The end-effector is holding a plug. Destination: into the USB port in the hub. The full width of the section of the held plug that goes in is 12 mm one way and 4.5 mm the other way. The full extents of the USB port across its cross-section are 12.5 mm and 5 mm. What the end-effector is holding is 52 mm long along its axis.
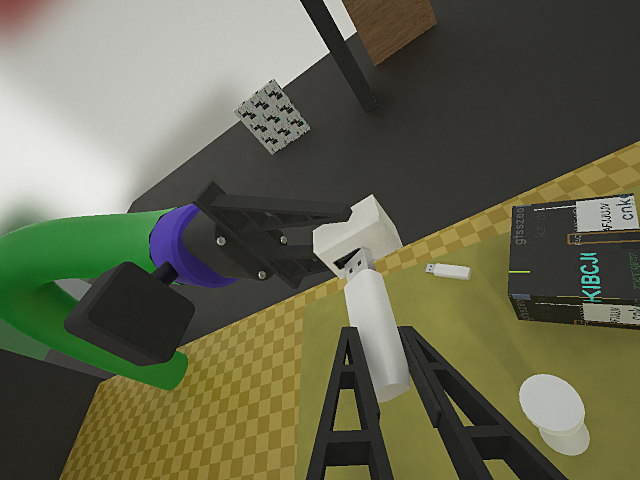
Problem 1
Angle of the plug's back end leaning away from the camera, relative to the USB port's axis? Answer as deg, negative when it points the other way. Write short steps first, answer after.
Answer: If it were straight, the plug would be seen about 42° from end-on
It's seen about 48° from end-on
Its back end leans 48 - 42 = 6° farther from the camera, so its tip points closer to the camera
Answer: 6
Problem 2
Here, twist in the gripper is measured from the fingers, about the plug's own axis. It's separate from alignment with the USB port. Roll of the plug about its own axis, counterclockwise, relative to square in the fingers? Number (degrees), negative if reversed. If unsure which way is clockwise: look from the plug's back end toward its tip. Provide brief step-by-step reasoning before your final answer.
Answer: Across its tip, its midline runs from (348, 266) to (366, 249)
Square in the fingers, that would run from (355, 268) to (359, 247)
So it's rolled about 32° clockwise
Answer: -32
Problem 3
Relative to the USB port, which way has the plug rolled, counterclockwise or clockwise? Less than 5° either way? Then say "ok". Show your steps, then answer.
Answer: Across its tip, its midline runs from (348, 266) to (366, 249)
Matched to the USB port, that would run from (344, 264) to (370, 251)
So it's rolled about 20° counterclockwise
Answer: counterclockwise
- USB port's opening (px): (349, 259)
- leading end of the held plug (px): (357, 258)
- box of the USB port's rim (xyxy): [333, 248, 365, 269]
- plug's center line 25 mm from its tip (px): (369, 311)
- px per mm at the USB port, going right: 2.5
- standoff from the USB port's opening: 1.5 mm
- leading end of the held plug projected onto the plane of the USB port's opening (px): (356, 255)
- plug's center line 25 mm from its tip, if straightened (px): (367, 306)
